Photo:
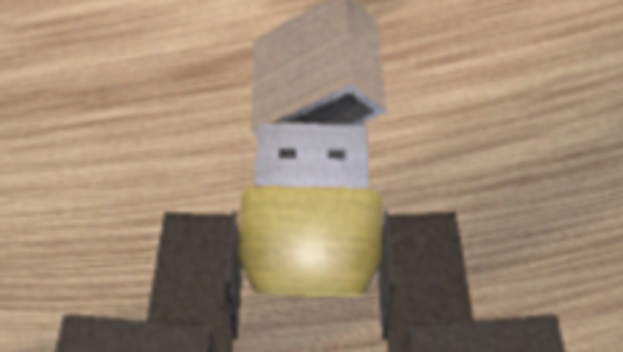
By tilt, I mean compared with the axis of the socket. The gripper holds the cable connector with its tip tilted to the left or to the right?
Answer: The tip is tilted to the right.

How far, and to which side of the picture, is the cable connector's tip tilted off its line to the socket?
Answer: 3° to the right

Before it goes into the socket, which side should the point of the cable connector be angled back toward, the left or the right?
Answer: It should be angled back toward the left.

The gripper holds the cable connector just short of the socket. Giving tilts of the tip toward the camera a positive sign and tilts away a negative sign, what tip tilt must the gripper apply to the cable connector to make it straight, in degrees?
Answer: -19°

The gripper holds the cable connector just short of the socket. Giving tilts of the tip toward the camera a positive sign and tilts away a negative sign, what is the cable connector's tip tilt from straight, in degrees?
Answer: +19°

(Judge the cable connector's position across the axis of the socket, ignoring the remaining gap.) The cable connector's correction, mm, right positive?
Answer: 1 mm
